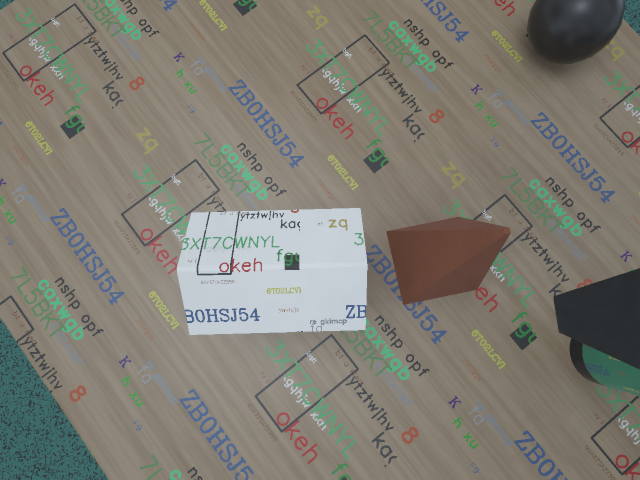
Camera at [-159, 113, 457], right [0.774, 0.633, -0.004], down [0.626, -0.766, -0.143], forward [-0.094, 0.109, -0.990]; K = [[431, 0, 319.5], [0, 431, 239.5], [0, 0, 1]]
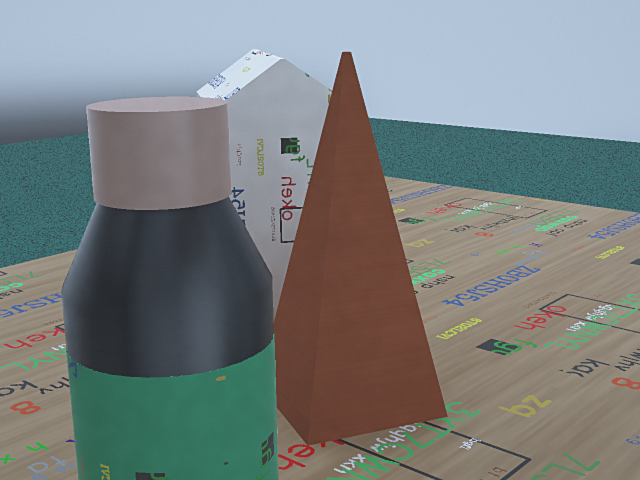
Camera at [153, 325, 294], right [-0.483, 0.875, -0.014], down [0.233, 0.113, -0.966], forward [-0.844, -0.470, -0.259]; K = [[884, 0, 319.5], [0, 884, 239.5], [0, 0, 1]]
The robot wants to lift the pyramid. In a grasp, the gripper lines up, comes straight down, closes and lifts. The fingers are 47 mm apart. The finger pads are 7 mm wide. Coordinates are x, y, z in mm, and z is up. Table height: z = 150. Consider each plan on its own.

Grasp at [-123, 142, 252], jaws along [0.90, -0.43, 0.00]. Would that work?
No.

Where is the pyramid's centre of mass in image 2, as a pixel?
[348, 315]

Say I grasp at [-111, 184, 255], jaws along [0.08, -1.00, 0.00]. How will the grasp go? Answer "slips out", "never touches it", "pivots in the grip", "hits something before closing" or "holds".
slips out

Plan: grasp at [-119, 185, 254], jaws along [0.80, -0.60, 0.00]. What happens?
It's held firmly, and lifts cleanly.

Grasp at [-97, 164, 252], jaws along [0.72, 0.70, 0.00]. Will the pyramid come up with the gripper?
No

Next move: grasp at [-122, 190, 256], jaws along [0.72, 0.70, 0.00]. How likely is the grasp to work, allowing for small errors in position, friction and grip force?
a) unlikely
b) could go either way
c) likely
b
